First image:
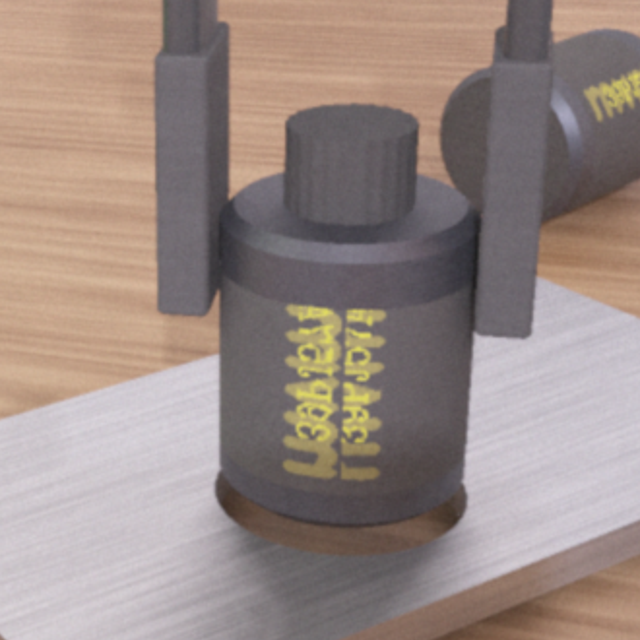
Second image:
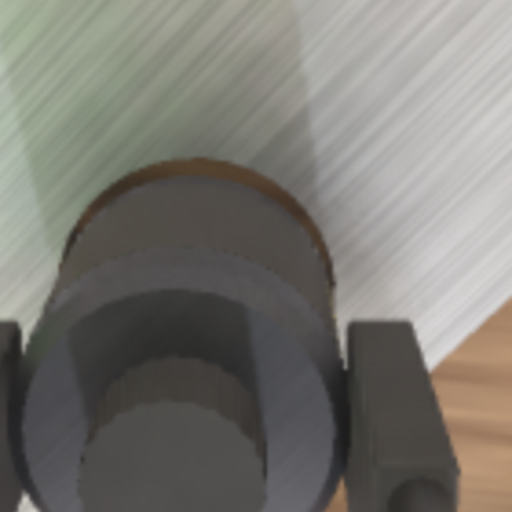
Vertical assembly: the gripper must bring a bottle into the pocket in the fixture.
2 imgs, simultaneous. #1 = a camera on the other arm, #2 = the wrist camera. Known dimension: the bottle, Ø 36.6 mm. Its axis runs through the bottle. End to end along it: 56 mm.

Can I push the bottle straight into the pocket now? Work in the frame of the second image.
Yes. It's lined up and straight, so push it straight in.
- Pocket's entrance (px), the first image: (339, 489)
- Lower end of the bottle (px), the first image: (339, 473)
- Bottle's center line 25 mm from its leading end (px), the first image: (344, 324)
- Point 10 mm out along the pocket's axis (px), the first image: (341, 432)
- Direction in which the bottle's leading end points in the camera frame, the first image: [0.06, 0.91, 0.40]
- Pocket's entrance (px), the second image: (196, 295)
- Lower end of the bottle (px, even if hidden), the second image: (195, 306)
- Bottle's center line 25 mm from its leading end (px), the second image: (187, 372)
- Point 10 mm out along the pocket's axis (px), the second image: (193, 319)
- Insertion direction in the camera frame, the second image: [0.00, -0.35, 0.94]
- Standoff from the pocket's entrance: 3 mm
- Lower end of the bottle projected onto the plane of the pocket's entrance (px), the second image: (196, 298)
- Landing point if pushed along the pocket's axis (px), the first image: (338, 491)
